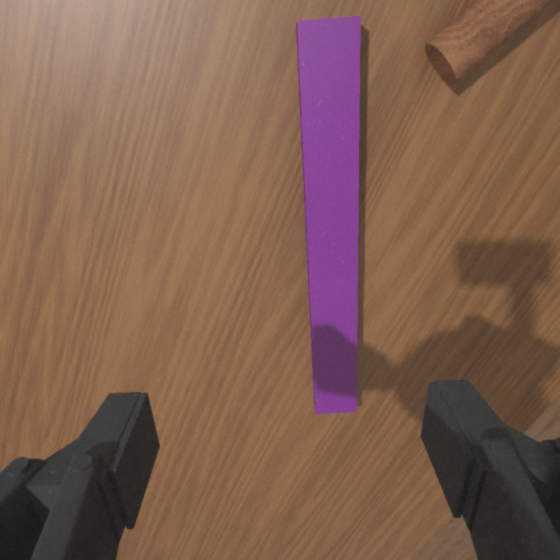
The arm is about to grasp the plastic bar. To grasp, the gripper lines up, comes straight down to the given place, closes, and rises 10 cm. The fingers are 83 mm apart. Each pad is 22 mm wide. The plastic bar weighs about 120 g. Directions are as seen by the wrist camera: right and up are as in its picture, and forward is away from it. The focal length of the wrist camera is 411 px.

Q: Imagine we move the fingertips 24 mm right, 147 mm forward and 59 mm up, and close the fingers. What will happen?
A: It's held firmly, and lifts cleanly.

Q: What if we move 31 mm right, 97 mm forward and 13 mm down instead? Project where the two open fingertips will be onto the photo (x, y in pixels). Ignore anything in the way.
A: (265, 383) and (418, 377)

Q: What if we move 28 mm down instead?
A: (154, 509) and (423, 499)

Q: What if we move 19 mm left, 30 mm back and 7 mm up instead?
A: (35, 431) and (388, 418)

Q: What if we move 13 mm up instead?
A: (154, 378) and (423, 368)
